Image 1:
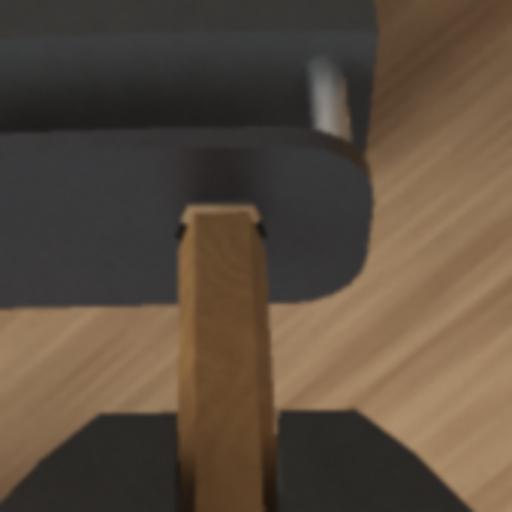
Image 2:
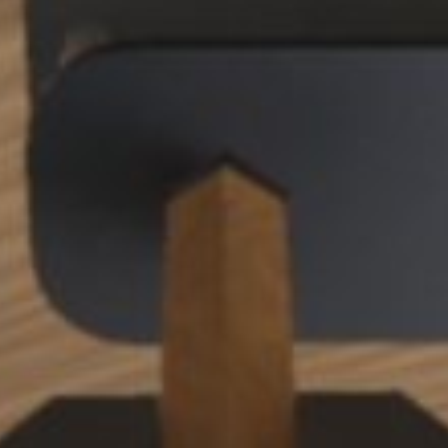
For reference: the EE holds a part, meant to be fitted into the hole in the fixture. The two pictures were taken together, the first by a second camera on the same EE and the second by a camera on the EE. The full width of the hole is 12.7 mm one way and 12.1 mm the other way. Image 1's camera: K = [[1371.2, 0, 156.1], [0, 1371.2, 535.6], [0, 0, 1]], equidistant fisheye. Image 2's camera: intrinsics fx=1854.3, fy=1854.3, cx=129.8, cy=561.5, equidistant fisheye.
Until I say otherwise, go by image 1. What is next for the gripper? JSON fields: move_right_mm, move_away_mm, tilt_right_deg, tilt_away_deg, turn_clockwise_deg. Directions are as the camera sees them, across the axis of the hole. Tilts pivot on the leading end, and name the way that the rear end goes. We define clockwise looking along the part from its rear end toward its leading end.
{"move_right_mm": -0.1, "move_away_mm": -0.1, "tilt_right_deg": 0, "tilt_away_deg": 8, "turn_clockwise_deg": 1}
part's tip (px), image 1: (221, 238)
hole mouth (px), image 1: (220, 226)
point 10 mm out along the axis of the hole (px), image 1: (222, 284)
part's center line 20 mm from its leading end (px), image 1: (224, 345)
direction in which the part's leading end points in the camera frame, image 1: [0.01, -0.80, 0.59]
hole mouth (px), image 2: (226, 210)
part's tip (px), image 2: (225, 217)
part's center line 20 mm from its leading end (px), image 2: (227, 326)
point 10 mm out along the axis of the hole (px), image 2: (227, 248)
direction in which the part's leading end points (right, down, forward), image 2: [0.04, -0.65, 0.76]
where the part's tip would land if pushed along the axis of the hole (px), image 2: (225, 210)
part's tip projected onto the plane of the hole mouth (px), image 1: (221, 227)

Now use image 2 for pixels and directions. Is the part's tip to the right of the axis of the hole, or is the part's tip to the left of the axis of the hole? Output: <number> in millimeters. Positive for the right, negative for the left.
0
